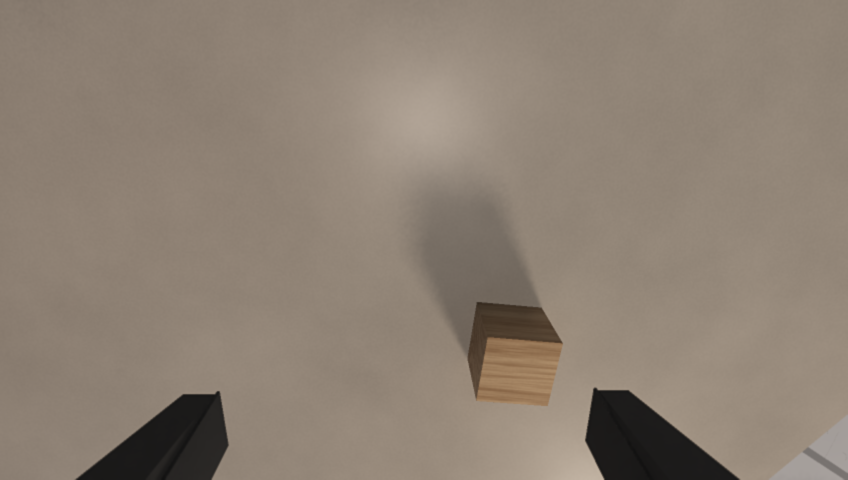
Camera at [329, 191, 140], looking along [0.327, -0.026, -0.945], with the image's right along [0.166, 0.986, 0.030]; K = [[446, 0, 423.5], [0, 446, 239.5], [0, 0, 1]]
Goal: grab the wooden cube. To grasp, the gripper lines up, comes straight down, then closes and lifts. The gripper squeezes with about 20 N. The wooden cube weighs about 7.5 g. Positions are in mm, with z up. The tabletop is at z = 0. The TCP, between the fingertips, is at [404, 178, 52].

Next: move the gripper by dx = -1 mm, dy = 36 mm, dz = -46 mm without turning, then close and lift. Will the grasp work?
Yes.

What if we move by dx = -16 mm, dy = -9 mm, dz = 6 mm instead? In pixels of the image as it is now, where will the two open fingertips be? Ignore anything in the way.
[148, 385] and [554, 382]

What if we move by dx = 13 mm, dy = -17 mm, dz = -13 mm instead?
[198, 432] and [512, 428]
